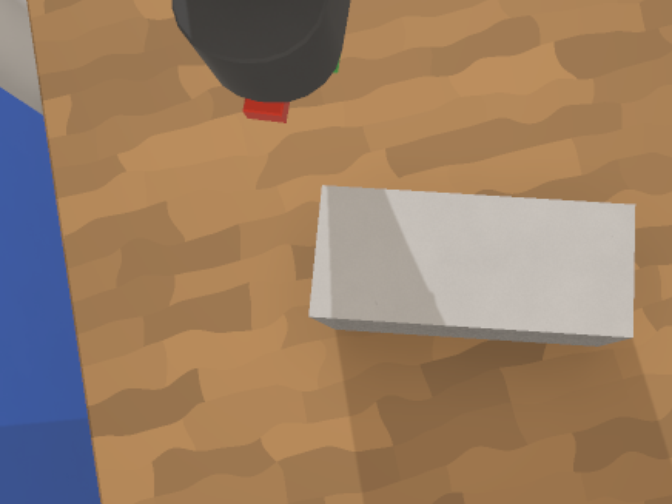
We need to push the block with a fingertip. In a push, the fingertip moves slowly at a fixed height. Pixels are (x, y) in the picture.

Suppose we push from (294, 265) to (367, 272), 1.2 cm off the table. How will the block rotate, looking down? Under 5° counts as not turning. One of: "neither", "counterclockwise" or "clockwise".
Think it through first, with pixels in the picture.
In the picture, it goes mostly right.
The center of mass is at (471, 272). Projected to the push's height, it's at (470, 279).
The push's line passes through the center of mass.
Pushing right, through the center of mass, slides it with almost no turn.
Answer: neither
